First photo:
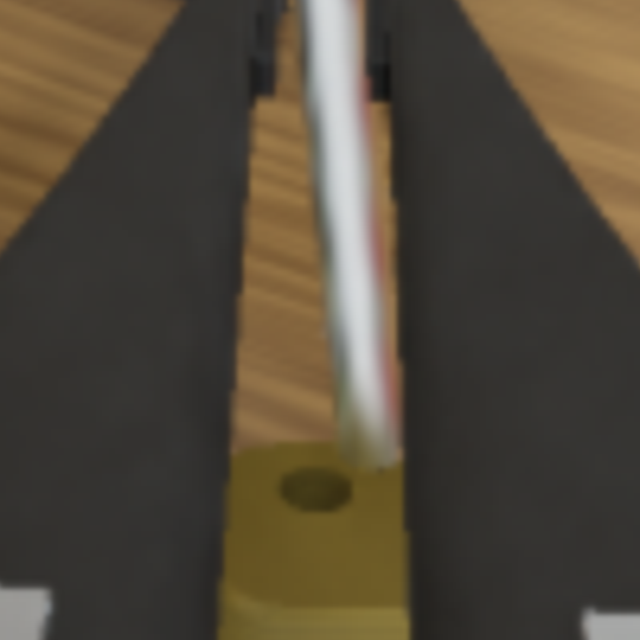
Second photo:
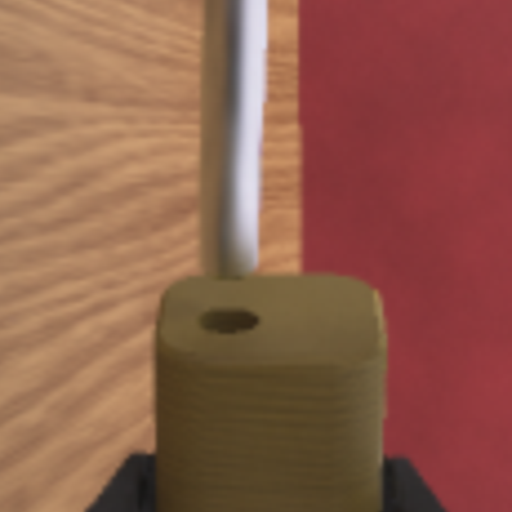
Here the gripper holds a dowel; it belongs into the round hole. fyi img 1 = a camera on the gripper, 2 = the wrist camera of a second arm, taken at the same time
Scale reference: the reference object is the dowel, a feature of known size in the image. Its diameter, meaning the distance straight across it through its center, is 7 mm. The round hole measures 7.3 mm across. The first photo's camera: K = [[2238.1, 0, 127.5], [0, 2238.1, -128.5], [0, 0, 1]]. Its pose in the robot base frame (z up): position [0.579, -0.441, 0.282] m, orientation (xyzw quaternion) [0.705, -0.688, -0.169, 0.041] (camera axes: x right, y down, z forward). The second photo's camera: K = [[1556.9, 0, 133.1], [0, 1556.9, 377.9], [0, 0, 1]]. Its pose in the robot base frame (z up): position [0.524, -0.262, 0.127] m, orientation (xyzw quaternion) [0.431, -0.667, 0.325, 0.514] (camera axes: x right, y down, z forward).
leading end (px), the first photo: [373, 453]
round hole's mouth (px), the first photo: [316, 489]
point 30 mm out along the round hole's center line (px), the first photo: [320, 221]
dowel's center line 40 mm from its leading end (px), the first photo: [337, 93]
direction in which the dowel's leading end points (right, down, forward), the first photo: [0.12, 0.91, 0.39]
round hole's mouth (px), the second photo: [228, 320]
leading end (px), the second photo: [226, 270]
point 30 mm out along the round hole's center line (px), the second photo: [228, 60]
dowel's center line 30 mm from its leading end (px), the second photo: [234, 19]
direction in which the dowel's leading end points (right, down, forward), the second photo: [0.00, 0.85, 0.52]
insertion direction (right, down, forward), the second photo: [0.03, 0.91, 0.42]
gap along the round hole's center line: 4 mm
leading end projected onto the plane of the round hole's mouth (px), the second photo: [226, 302]
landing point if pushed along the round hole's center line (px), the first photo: [372, 487]
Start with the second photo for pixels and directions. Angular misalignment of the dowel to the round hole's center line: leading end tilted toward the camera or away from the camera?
away
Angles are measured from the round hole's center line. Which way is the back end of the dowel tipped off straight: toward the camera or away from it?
The back end is tipped toward the camera.
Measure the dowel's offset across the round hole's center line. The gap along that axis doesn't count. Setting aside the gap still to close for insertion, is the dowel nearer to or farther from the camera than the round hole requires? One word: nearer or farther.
farther
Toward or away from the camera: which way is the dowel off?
Away from the camera
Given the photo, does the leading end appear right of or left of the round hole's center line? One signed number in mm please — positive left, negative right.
0
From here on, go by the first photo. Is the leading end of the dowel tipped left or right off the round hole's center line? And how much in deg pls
right, 6°
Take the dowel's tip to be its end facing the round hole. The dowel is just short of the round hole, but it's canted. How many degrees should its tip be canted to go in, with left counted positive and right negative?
+6°
